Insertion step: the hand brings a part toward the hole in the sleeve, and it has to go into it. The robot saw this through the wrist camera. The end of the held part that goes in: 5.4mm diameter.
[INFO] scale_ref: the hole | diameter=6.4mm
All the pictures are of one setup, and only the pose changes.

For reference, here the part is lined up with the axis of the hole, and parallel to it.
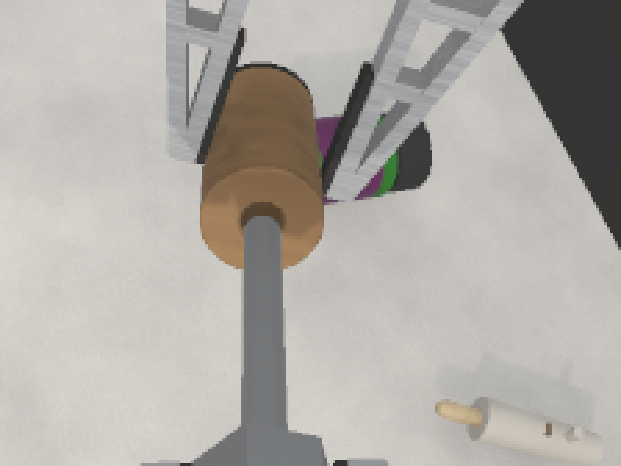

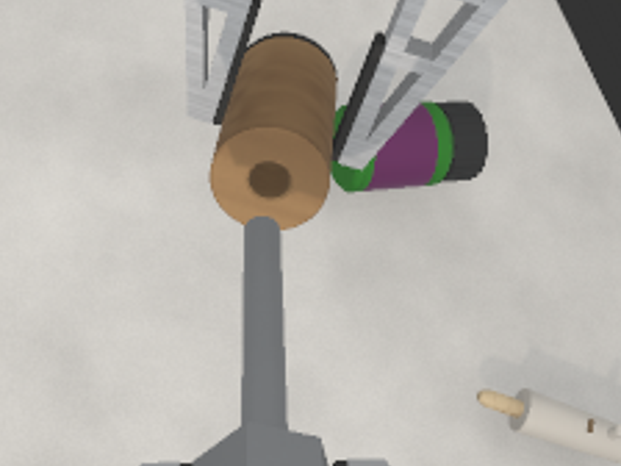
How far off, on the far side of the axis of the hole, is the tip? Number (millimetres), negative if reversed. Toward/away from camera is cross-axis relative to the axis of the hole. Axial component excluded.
1.7
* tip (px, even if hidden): x=262, y=229
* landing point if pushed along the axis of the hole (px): x=268, y=191
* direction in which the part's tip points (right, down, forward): [-0.03, -0.49, 0.87]
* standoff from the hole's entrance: 10.8 mm

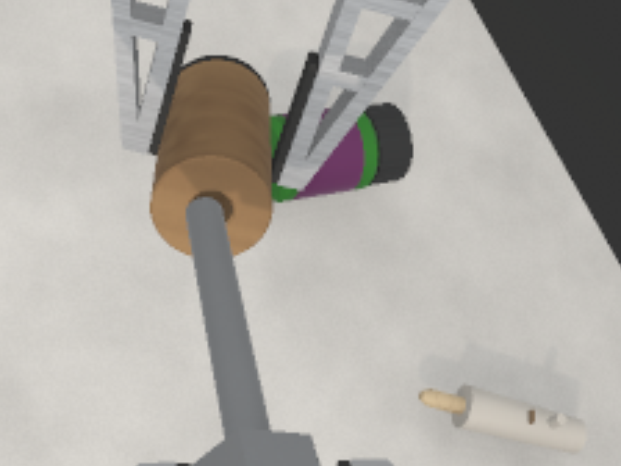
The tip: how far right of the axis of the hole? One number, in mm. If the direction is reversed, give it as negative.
-1.2
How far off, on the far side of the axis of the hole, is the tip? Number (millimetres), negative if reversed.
-4.6
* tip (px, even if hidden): x=203, y=210
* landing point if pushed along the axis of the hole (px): x=205, y=184
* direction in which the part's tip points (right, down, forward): [-0.18, -0.55, 0.82]
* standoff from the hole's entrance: 7.3 mm

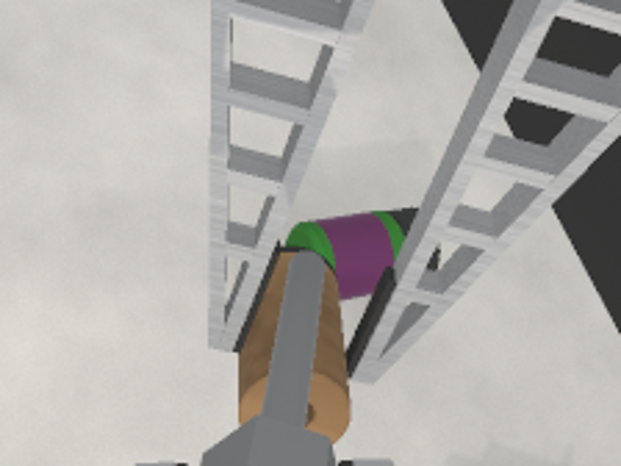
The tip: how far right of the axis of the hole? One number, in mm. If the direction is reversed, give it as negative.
3.3
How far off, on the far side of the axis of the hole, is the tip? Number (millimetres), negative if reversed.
-31.5
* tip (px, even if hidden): x=307, y=265
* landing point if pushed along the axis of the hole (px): x=306, y=254
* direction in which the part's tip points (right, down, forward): [0.09, -0.37, 0.92]
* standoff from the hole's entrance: 2.7 mm

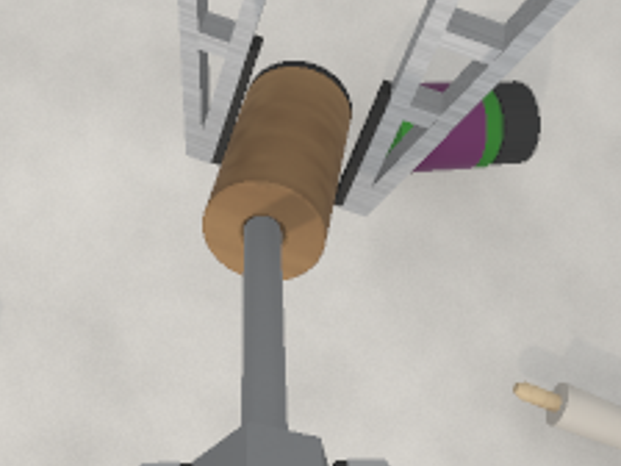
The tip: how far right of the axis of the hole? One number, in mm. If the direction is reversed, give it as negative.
-0.3
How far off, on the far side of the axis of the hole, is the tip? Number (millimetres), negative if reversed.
-1.3
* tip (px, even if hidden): x=262, y=229
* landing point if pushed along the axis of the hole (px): x=262, y=227
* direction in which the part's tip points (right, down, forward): [-0.03, -0.49, 0.87]
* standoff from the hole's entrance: 0.6 mm

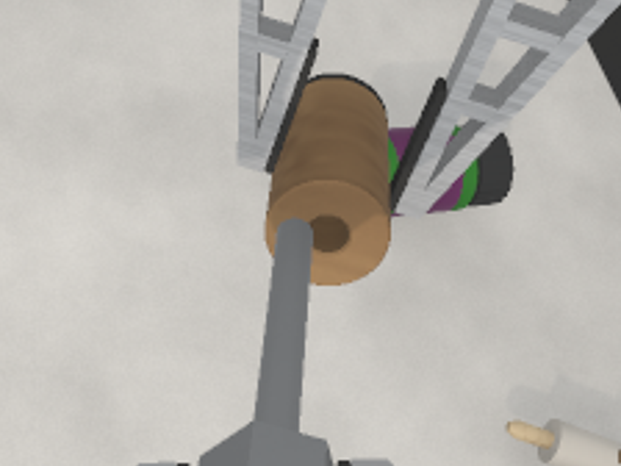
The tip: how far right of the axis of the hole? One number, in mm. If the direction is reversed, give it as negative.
-4.7
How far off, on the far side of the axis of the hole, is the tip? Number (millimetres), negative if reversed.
-0.3
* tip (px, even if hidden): x=295, y=231
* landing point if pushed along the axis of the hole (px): x=295, y=231
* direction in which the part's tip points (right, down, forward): [0.06, -0.48, 0.88]
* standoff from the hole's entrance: 0.2 mm

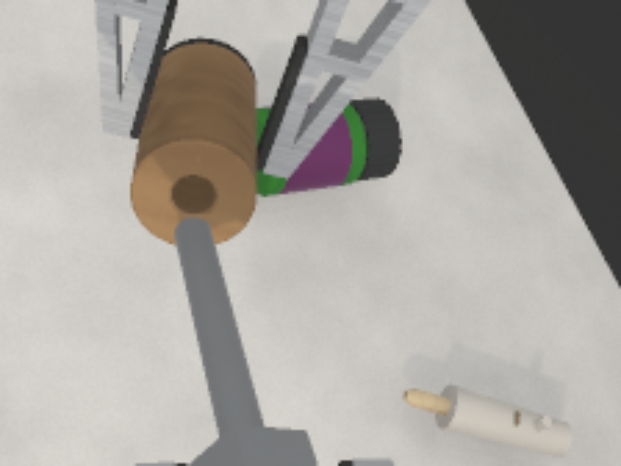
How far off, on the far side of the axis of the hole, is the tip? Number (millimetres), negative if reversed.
3.8
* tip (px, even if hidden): x=192, y=230
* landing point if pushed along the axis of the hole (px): x=193, y=218
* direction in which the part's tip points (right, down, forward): [-0.20, -0.48, 0.85]
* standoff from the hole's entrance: 3.2 mm
